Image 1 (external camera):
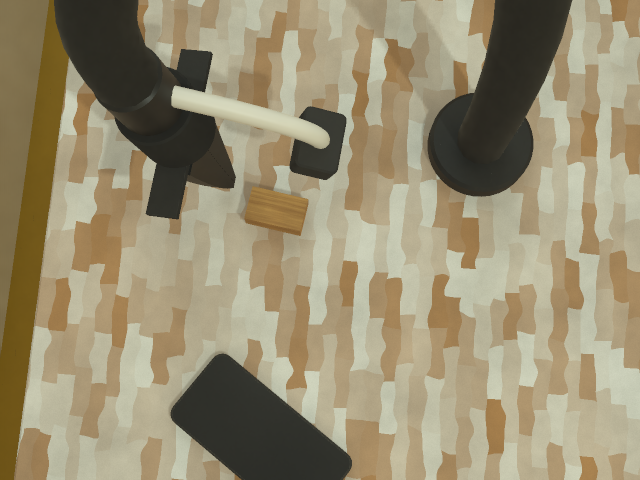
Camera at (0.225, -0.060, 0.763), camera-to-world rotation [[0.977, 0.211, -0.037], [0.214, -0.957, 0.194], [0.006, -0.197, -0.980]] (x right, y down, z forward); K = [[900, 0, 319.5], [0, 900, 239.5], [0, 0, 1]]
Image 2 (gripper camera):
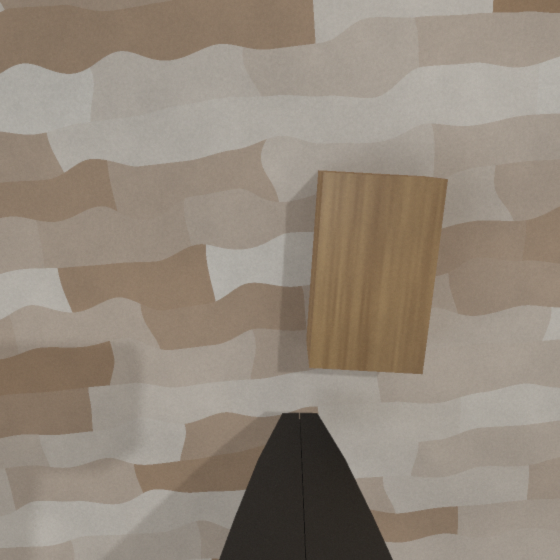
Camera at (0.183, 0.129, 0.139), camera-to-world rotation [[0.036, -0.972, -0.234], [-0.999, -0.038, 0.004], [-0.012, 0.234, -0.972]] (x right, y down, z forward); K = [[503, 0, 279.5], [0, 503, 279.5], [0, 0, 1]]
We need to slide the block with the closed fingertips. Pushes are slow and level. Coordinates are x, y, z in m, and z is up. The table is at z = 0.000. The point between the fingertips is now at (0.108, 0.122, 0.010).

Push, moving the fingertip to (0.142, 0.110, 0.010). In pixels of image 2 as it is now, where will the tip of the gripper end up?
(348, 316)

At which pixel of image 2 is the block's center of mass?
(368, 269)

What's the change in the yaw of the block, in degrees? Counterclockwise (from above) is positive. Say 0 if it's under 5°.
0

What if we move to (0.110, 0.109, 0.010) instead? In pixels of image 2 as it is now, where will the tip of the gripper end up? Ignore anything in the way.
(344, 423)

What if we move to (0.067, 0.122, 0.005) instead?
(293, 540)
